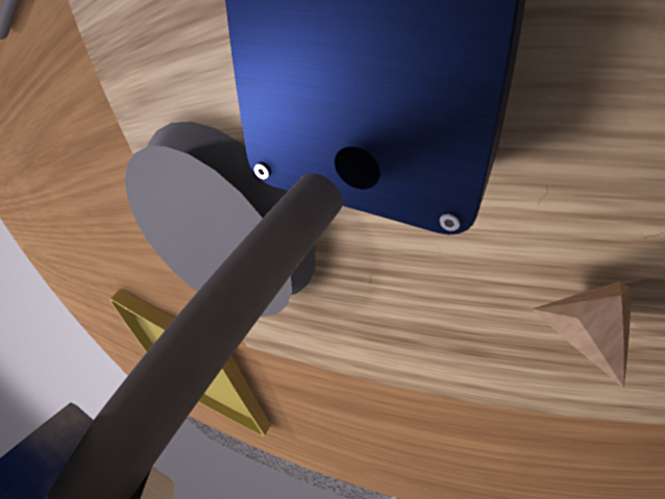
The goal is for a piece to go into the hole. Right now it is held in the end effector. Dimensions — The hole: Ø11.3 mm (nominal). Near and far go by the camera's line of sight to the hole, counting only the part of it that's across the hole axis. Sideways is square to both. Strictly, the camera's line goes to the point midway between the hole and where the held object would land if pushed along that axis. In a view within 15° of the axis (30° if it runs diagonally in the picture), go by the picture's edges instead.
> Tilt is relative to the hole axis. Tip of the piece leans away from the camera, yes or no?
No

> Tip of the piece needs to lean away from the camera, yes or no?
Yes

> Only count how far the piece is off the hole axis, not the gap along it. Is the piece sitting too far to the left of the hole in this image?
Yes

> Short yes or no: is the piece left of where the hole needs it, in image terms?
Yes

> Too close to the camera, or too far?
Too far.

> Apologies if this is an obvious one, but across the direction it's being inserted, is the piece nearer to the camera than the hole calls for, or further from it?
further

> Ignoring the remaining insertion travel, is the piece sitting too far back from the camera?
Yes.
